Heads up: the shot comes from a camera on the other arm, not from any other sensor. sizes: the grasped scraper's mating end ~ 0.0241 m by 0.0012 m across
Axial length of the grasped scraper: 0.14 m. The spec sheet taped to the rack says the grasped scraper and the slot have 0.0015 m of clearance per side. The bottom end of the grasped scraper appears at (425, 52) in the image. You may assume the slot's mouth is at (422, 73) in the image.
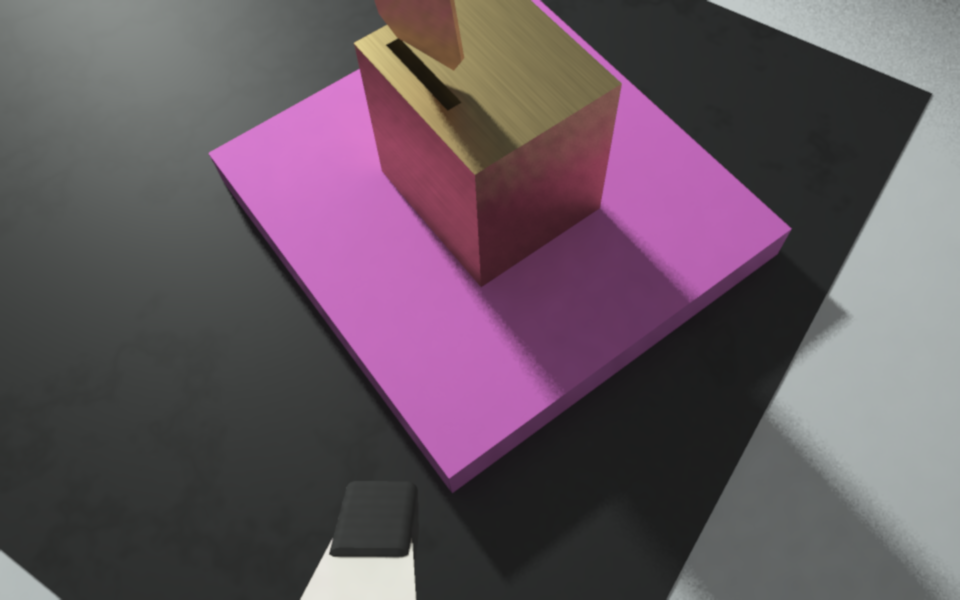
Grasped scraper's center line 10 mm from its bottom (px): (419, 30)
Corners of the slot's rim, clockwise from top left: (385, 44), (399, 37), (461, 102), (447, 111)
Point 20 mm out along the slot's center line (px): (415, 11)
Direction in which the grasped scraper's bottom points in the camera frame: [0.07, 0.23, 0.97]
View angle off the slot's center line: 43°
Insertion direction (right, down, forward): [0.03, 0.46, 0.89]
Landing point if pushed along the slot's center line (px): (427, 64)
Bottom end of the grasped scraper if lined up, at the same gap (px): (421, 61)
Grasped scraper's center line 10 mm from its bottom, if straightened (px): (422, 22)

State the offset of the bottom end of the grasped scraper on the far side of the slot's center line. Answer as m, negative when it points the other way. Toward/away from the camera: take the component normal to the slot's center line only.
0.0026

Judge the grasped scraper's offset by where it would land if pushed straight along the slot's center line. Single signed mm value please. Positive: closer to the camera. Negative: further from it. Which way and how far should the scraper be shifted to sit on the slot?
2.6

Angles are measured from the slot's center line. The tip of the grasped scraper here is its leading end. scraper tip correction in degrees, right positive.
-4

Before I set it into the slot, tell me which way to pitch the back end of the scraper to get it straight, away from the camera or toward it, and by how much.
Away from the camera by 14°

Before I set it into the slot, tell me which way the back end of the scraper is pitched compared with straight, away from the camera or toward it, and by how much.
Toward the camera by 14°

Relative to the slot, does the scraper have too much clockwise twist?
No.

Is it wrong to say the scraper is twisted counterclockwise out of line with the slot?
No
